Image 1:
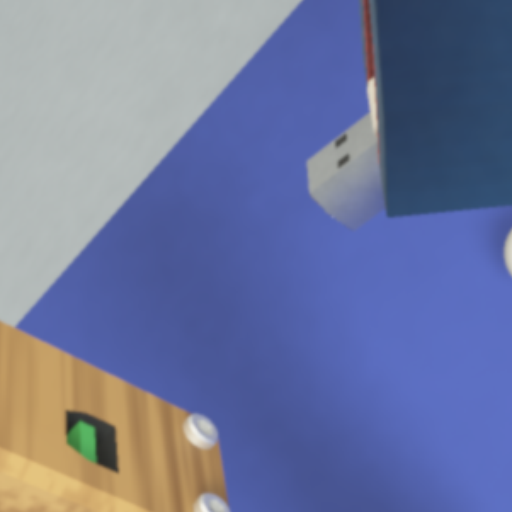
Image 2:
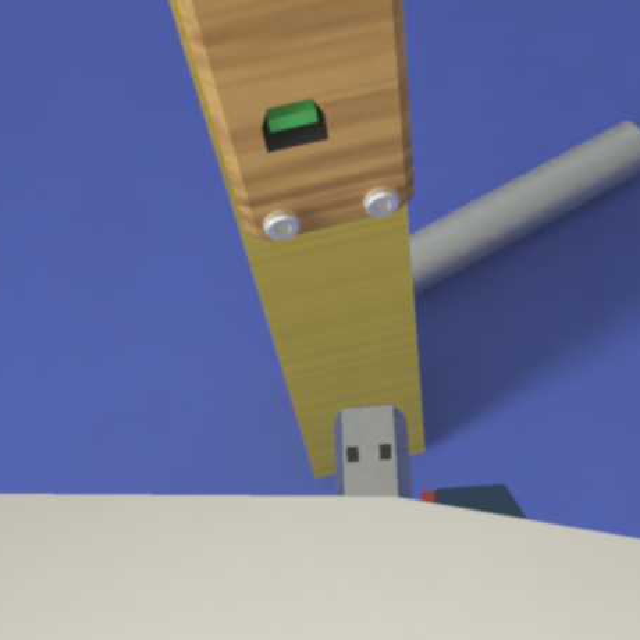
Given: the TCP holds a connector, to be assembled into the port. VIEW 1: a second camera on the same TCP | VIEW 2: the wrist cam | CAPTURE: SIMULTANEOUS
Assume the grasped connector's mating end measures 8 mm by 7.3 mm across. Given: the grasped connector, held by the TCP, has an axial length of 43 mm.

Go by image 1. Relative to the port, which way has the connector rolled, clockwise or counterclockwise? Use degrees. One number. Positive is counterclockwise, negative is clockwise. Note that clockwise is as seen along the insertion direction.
1
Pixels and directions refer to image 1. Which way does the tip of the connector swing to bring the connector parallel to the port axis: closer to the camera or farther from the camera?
closer
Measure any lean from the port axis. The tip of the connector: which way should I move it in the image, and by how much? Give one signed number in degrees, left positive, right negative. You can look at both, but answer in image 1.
-8°
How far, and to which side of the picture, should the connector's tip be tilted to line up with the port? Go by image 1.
8° to the right
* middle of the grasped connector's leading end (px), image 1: [328, 193]
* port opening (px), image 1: [91, 438]
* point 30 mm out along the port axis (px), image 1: [247, 277]
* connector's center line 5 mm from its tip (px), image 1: [359, 170]
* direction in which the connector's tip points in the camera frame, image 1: [-0.75, 0.56, 0.34]
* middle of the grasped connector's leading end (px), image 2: [370, 418]
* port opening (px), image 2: [294, 125]
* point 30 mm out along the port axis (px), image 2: [343, 311]
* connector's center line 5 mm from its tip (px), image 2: [372, 460]
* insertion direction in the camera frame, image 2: [-0.24, -0.87, 0.44]
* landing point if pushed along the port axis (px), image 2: [292, 125]
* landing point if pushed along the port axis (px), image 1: [92, 439]
